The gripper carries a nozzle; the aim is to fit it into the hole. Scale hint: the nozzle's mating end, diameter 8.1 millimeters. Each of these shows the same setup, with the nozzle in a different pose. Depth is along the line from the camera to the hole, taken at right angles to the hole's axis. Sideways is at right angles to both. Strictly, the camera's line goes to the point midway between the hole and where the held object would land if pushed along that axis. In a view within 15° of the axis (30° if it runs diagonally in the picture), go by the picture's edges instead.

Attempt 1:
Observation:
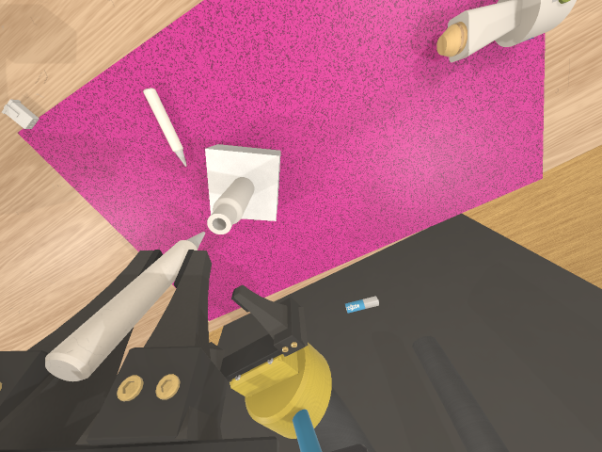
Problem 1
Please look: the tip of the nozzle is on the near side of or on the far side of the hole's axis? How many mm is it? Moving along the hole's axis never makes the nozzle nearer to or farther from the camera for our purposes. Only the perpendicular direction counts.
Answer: Near side, 3.0 mm
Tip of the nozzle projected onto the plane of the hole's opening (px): (215, 217)

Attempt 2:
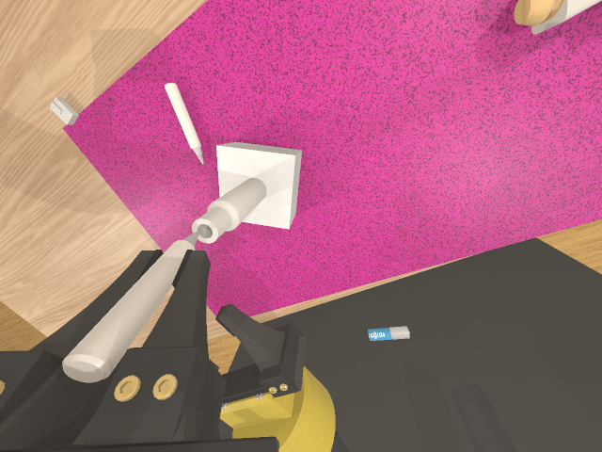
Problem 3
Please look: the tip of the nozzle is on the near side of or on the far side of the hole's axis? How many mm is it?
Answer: Far side, 3.3 mm
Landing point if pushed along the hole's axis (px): (198, 231)

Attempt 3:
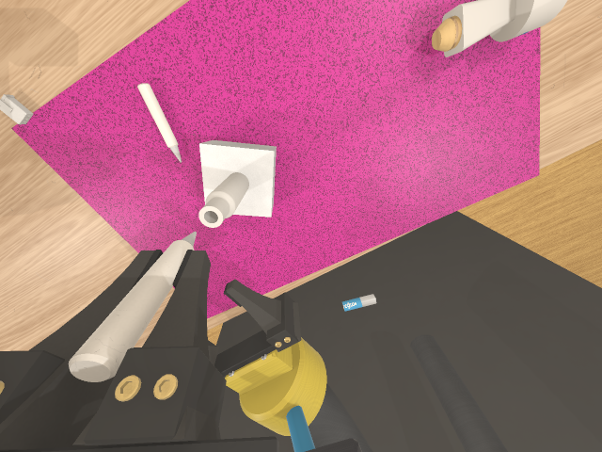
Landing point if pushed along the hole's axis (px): (208, 216)

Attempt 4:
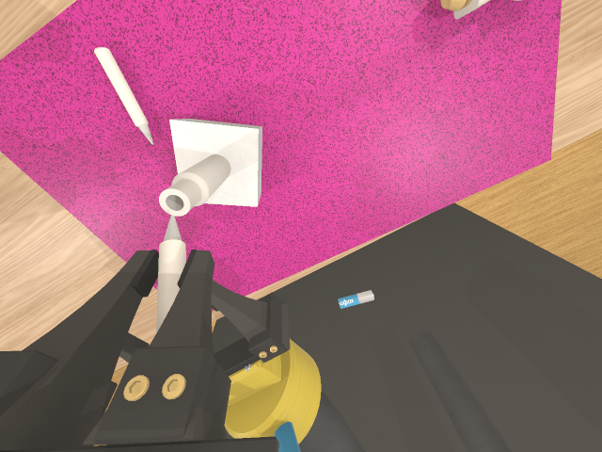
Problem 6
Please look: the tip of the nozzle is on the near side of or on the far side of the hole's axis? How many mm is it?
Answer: Far side, 3.3 mm
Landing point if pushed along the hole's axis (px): (177, 212)

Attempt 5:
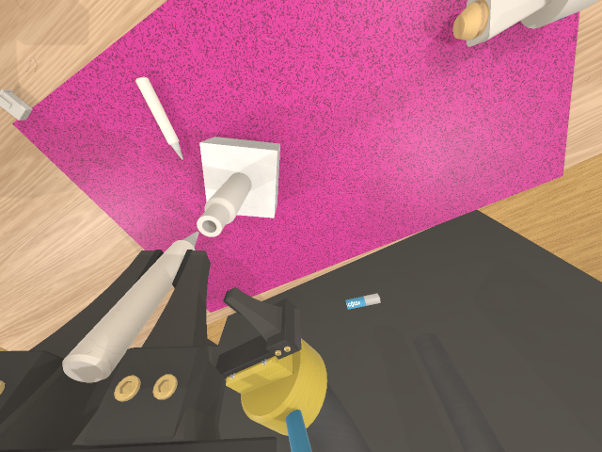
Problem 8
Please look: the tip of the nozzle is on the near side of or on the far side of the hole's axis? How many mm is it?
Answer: Near side, 3.4 mm
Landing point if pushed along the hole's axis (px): (207, 219)

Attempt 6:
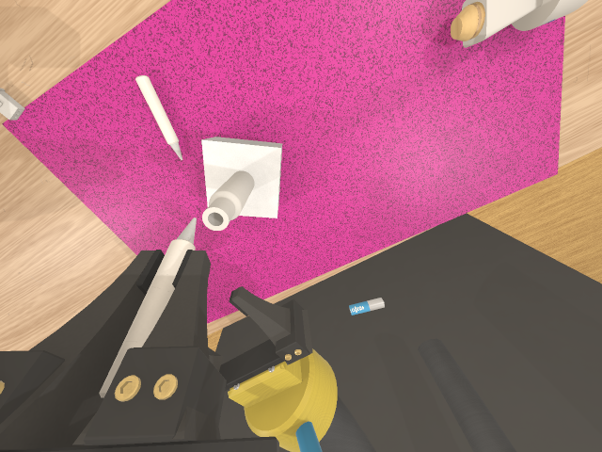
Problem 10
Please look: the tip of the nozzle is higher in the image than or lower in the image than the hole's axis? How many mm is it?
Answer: Higher, 6.0 mm
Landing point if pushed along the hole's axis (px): (203, 210)

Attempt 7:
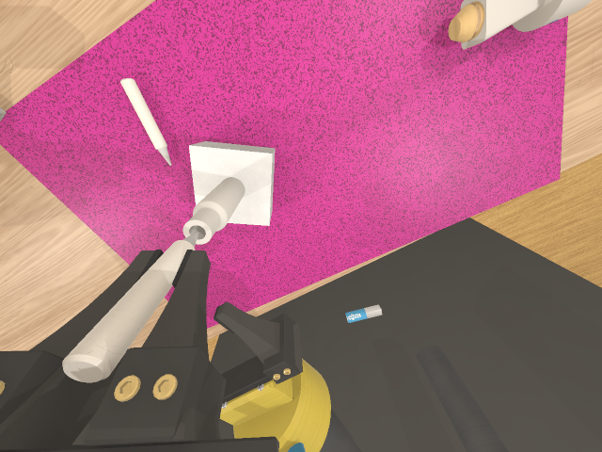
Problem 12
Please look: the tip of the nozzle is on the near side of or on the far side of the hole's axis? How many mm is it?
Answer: 0.0 mm
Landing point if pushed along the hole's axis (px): (197, 232)

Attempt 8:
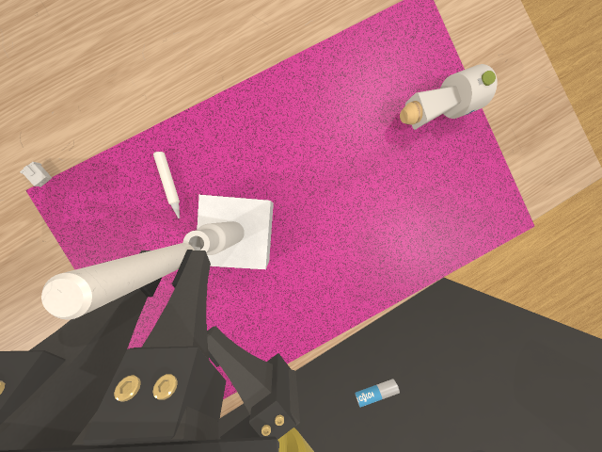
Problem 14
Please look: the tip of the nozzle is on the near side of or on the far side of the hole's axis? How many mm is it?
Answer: Near side, 2.6 mm
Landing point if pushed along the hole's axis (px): (202, 247)
